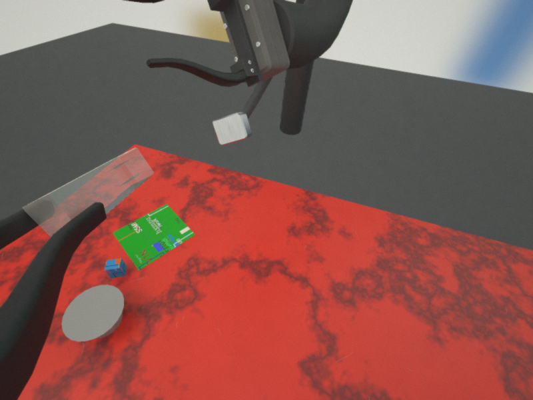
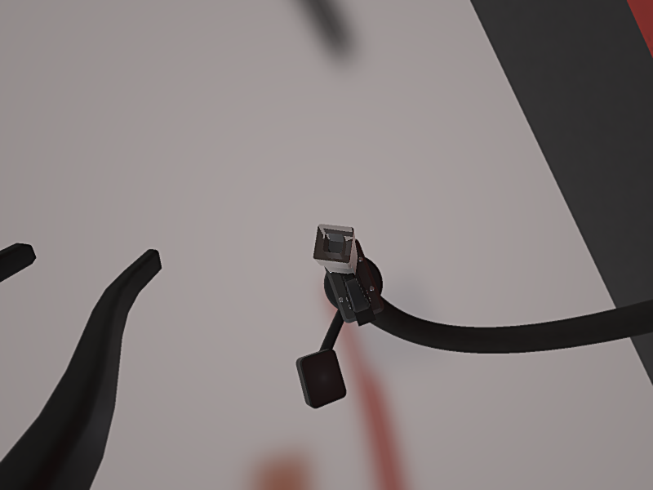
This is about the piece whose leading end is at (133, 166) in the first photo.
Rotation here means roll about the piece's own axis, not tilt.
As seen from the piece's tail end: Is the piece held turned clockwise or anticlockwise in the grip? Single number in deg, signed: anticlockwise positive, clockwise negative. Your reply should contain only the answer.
27.8

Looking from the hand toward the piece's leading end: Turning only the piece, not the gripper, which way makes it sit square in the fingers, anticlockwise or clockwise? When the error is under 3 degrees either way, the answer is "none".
Clockwise

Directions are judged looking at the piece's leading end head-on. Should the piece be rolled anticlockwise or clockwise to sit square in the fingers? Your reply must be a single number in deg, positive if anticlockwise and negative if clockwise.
27.8
